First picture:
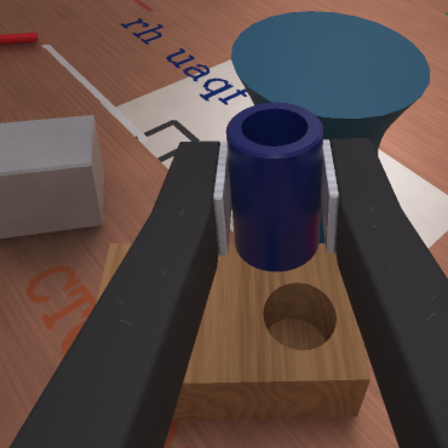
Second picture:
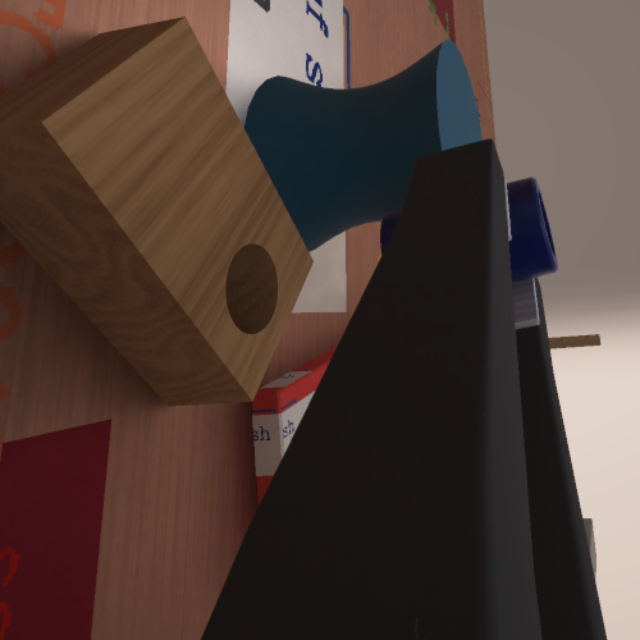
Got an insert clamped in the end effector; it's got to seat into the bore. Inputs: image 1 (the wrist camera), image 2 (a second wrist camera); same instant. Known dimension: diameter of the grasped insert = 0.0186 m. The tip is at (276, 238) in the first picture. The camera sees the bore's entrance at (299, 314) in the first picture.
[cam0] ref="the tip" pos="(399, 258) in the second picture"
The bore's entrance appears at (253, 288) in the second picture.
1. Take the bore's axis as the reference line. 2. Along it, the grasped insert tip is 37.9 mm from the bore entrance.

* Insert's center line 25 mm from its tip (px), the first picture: (275, 146)
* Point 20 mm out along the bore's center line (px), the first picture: (307, 269)
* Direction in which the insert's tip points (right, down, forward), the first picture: [0.02, 0.85, 0.52]
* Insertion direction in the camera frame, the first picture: [-0.06, 0.80, 0.60]
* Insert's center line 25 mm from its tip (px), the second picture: (522, 229)
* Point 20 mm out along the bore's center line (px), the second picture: (337, 280)
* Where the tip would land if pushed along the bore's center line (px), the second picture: (225, 276)
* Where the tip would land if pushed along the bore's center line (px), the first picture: (267, 331)
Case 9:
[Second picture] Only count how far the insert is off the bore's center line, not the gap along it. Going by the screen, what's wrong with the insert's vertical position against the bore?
It's high
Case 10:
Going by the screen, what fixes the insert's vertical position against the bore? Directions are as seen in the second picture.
Bring it lower
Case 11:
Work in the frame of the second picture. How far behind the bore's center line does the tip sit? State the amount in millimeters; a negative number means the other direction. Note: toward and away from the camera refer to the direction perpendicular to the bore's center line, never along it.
-9.7
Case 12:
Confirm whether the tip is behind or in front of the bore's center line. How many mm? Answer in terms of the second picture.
In front, 9.7 mm
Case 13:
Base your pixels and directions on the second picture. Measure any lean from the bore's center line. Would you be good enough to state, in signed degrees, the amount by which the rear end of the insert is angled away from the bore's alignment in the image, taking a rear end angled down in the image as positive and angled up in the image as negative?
-7°
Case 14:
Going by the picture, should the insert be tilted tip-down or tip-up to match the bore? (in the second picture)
tip-up
